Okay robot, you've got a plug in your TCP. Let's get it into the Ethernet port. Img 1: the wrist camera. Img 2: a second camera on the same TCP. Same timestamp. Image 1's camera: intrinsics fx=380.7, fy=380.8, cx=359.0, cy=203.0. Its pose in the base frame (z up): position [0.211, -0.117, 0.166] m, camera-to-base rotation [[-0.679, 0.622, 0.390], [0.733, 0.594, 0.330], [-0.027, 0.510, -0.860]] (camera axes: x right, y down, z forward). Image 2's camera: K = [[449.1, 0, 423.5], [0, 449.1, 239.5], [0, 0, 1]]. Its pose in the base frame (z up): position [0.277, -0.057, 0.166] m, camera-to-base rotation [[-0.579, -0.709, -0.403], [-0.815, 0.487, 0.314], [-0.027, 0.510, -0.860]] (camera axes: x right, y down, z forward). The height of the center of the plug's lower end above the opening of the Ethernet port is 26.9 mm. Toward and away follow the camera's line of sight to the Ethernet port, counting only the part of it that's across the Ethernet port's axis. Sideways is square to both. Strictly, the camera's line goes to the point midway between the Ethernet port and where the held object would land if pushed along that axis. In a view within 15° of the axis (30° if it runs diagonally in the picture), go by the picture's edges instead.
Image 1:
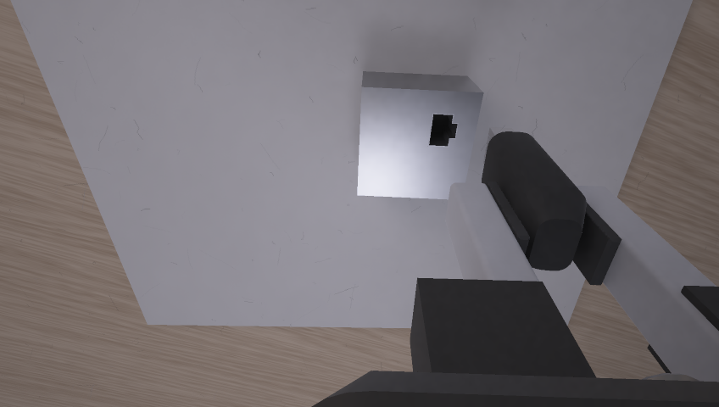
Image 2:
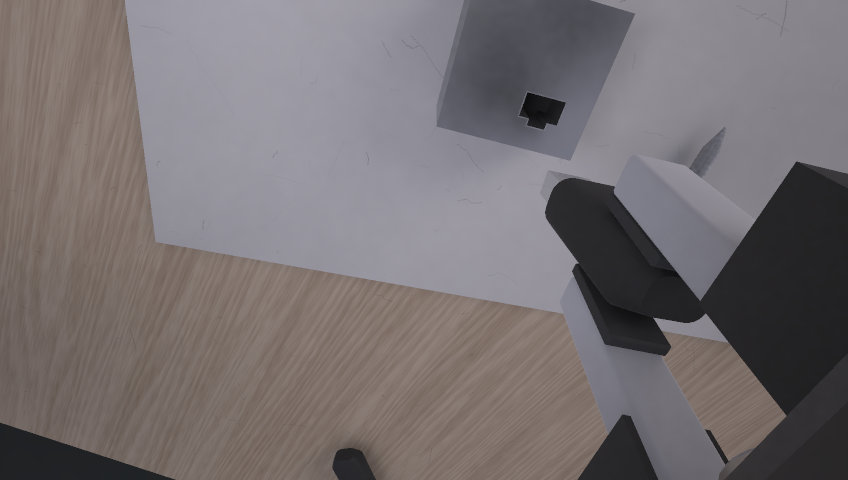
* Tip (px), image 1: [497, 145]
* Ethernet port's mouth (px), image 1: [440, 130]
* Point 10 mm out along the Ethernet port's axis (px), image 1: [445, 140]
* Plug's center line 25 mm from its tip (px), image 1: [515, 178]
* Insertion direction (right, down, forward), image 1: [0.03, -0.51, 0.86]
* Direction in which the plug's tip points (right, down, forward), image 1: [0.13, -0.46, 0.88]
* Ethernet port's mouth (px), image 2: [542, 109]
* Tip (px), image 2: [563, 185]
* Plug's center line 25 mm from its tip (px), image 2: [600, 222]
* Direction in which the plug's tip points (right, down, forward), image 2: [-0.04, -0.43, 0.90]
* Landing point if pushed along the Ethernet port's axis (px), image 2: [543, 151]
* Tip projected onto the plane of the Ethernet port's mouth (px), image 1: [476, 118]
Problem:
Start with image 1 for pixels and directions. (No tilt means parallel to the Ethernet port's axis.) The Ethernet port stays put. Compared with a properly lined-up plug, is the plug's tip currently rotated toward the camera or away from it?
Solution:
The tip is rotated 5.7° away from the camera.
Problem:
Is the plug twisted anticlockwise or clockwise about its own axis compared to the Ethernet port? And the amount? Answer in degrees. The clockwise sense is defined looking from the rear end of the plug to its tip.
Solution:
1.4° anticlockwise
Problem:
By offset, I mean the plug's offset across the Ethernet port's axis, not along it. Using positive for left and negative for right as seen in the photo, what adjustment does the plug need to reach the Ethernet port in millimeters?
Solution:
+13.2 mm
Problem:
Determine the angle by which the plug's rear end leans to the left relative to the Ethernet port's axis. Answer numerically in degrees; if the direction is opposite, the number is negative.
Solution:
+3.1
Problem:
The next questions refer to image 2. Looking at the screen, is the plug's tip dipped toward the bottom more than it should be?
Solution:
Yes
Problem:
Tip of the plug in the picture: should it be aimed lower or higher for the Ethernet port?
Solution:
higher
